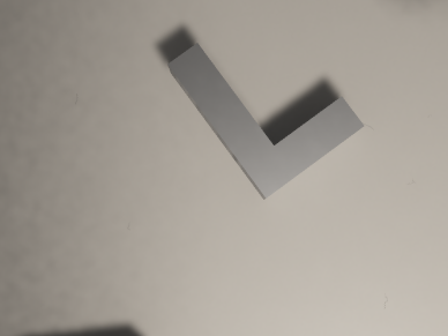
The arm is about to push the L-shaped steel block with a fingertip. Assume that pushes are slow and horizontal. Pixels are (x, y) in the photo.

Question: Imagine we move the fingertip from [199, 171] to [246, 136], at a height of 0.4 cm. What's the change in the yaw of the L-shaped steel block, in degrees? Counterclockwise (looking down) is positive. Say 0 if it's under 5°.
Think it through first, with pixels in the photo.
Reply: In the photo, it goes mostly right.
The center of mass is at [259, 128].
The push's line passes through the center of mass.
Pushing right, through the center of mass, slides it with almost no turn.
Answer: 0
